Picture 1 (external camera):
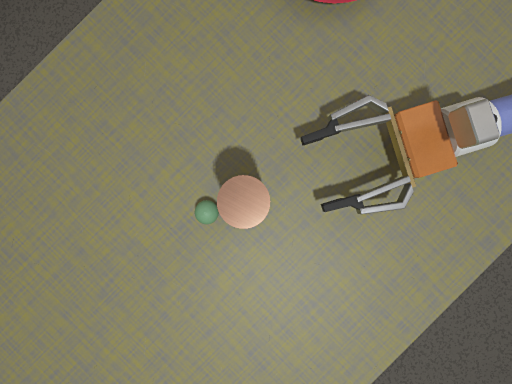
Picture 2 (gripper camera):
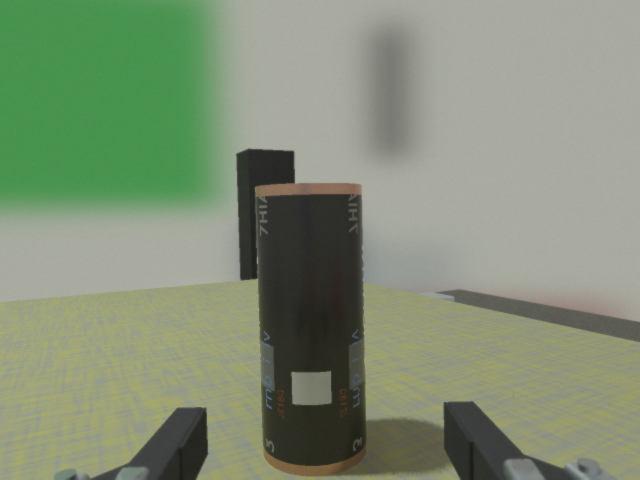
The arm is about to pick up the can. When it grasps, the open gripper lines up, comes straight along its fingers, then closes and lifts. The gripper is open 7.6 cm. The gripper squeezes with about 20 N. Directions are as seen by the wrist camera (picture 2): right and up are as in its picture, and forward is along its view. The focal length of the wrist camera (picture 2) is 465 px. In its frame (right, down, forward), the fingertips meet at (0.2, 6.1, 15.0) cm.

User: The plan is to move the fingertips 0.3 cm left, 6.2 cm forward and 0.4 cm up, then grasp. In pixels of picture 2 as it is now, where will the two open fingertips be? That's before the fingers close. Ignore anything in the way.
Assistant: (233, 366) and (399, 362)

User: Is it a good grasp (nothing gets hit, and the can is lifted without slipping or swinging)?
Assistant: No.

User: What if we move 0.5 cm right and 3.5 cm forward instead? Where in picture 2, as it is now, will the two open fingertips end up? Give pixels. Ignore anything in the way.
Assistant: (241, 393) and (432, 389)

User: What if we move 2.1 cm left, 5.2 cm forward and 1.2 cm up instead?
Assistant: (188, 353) and (363, 349)

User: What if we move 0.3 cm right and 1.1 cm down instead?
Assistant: (216, 465) and (452, 460)

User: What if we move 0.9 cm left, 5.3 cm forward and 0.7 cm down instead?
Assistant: (217, 397) and (391, 394)
